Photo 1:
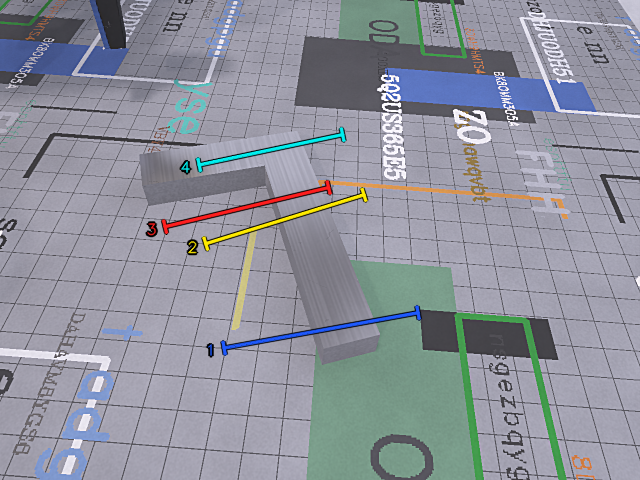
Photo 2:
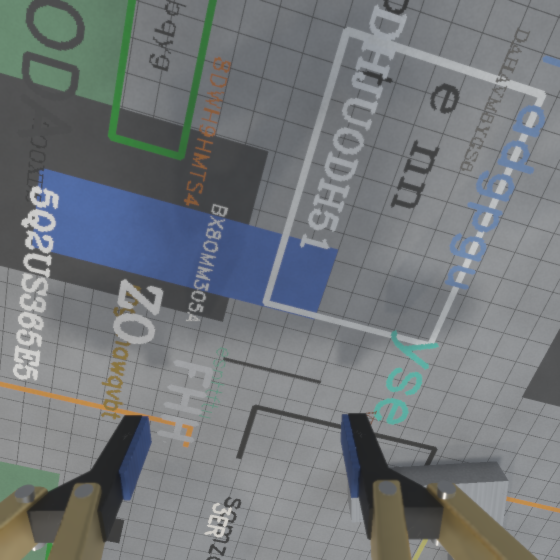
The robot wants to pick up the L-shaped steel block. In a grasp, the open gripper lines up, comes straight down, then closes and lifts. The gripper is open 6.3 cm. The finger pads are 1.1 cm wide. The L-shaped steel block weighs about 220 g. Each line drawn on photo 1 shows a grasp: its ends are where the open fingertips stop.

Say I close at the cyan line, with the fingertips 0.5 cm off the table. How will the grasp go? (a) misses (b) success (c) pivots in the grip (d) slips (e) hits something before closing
e
